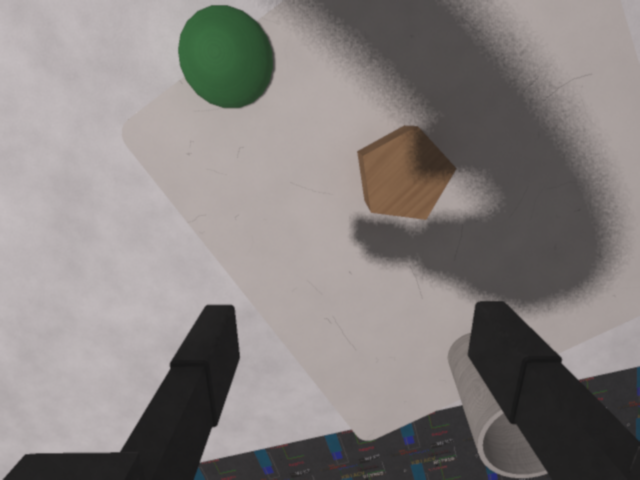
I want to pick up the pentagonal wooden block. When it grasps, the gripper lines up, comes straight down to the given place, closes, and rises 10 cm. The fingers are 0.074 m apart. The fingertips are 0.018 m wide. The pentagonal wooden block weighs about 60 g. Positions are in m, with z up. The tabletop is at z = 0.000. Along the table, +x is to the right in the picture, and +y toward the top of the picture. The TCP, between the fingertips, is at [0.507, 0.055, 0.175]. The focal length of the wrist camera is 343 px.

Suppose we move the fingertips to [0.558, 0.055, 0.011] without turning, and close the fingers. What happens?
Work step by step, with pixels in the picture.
Open fingertips: [352, 208] and [448, 206]
Their height above the table: 0.011 m
Way in: clear.
The fingers overlap it by 0.027 m from their tips.
Width at the pads: 0.044 m
Once gripped, the pads press on it about 20° from head-on.
Weight: about 60 g
Center of mass: [400, 173], 0.025 m horizontally from the middle of where it's gripped
The pads can hold that.
Answer: It's held firmly, and lifts cleanly.

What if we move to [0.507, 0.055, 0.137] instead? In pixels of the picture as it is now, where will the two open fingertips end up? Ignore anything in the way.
[258, 279] and [432, 277]

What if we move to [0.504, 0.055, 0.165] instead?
[236, 314] and [449, 312]

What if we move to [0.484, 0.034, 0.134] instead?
[210, 318] and [374, 316]

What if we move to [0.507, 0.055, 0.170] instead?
[241, 323] and [464, 321]

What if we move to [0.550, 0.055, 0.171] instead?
[369, 324] and [593, 321]

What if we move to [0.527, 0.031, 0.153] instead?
[303, 352] and [488, 349]

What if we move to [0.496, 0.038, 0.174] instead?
[209, 372] and [429, 370]

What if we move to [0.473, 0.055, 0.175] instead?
[132, 332] and [364, 329]
